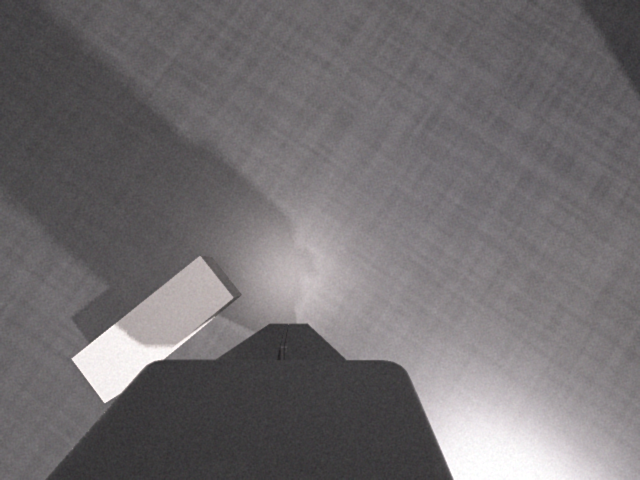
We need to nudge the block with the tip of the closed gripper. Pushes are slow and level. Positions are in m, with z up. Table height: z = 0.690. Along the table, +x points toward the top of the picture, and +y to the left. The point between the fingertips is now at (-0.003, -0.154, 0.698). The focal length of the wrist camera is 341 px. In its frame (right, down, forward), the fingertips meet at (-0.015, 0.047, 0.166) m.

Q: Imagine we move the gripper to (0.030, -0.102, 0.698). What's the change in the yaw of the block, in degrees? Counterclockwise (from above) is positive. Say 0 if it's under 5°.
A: 50

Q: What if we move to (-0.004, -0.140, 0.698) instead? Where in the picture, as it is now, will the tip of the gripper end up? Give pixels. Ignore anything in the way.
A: (261, 338)

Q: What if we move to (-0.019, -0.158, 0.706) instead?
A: (296, 374)

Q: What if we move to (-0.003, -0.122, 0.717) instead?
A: (210, 345)

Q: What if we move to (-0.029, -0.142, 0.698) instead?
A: (264, 390)
